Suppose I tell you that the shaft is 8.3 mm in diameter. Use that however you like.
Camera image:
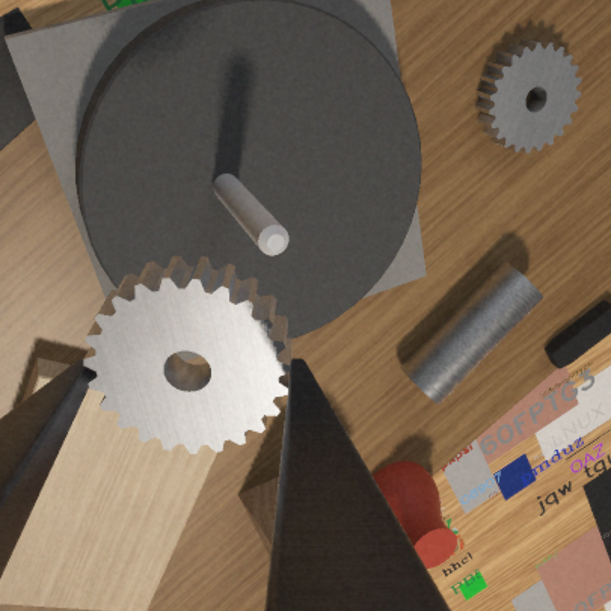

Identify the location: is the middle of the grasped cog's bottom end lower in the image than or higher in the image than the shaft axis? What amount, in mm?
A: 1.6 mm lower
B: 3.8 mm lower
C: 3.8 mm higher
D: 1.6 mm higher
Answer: B
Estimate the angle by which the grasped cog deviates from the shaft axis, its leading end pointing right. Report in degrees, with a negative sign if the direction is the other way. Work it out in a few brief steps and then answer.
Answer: Leading end at [195, 345]
10 mm back along its center line: [187, 370]
If it were straight, that would be at [206, 368]
The difference has a component of 18.7 px left
At about 5.2 px/mm, that's 18.7 / 5.2 = 3.6 mm
Its tail end leans asin(3.6 / 10) = 21° that way, so its leading end points right
Answer: 21
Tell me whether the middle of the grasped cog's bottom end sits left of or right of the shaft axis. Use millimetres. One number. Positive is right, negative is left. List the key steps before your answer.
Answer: Leading end at [195, 345], shaft at [275, 242]
Gap along the axis ≈ 40.3 mm
Pushed straight on, it lands at [161, 272]
Its miss has a component of 116.4 px left
Scale that way ≈ 3.93 px/mm
Offset = 116.4 / 3.93 = 29.6 mm
Answer: -29.6
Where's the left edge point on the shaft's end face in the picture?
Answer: [267, 243]
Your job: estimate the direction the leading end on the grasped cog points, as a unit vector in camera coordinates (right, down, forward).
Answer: [0.00, -0.49, 0.87]
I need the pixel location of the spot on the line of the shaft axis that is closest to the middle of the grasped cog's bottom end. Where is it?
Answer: [331, 305]
